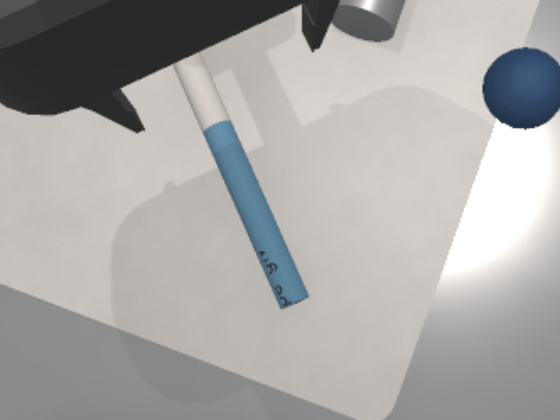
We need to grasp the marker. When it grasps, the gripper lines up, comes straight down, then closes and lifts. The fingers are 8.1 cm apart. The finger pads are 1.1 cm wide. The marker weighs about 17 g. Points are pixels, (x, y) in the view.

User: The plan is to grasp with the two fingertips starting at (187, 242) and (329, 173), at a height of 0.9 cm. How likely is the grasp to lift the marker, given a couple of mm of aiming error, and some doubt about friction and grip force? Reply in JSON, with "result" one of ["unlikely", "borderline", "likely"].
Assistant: {"result": "borderline"}
